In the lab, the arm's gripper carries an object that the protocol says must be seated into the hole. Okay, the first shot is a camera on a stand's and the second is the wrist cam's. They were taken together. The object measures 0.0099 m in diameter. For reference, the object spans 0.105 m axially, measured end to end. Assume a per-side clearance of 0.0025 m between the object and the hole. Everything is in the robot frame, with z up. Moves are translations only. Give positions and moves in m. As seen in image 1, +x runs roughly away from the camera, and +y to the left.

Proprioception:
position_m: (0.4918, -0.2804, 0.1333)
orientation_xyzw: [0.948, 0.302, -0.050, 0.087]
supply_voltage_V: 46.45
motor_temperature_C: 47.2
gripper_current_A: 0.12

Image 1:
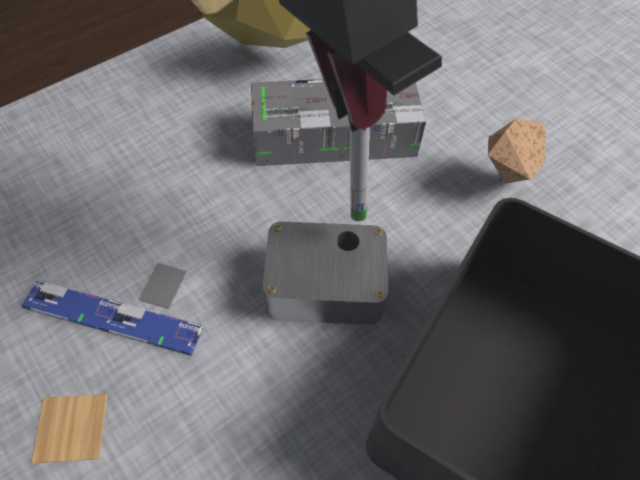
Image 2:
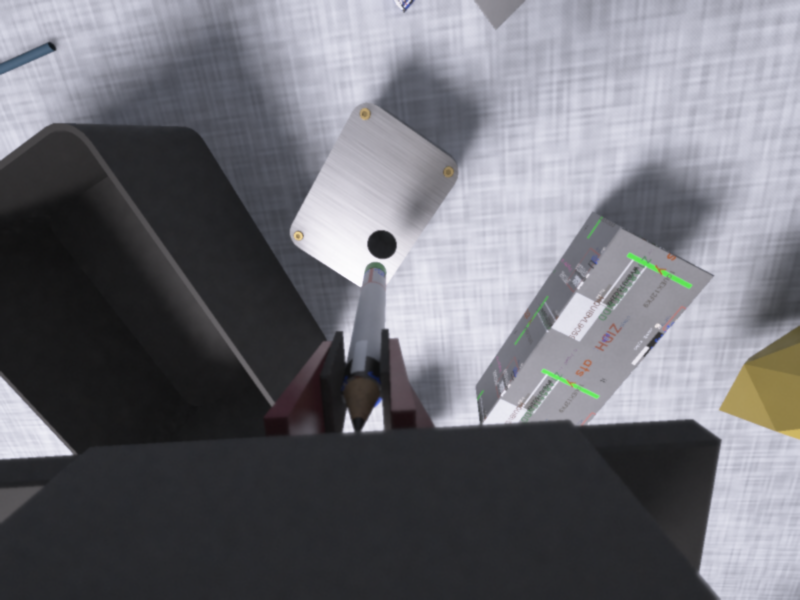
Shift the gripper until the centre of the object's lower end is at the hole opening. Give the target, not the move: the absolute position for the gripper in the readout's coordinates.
(0.4881, -0.2755, 0.1103)
